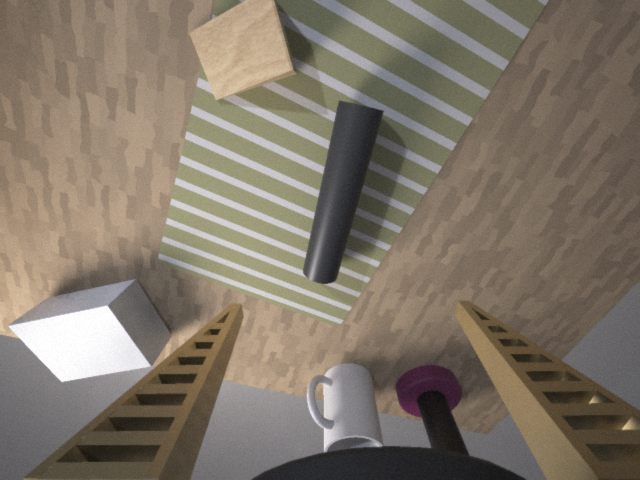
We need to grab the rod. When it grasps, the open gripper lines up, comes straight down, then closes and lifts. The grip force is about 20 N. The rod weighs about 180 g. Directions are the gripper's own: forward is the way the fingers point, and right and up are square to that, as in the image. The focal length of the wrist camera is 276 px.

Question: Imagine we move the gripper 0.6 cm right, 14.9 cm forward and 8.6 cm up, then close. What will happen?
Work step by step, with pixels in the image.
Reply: Open fingertips: (283, 102) and (403, 99)
Their height above the table: 2.7 cm
Way in: clear.
The fingers overlap it by 1.1 cm from their tips.
They only catch its edge, so the first finger pushes it aside.
Answer: A finger catches its edge, and pushes it aside.

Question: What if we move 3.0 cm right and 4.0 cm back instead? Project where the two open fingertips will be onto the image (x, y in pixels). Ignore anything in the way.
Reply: (302, 392) and (608, 391)

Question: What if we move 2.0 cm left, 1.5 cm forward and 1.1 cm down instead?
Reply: (214, 307) and (400, 305)

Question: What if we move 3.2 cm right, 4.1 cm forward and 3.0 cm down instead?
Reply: (316, 303) and (469, 301)
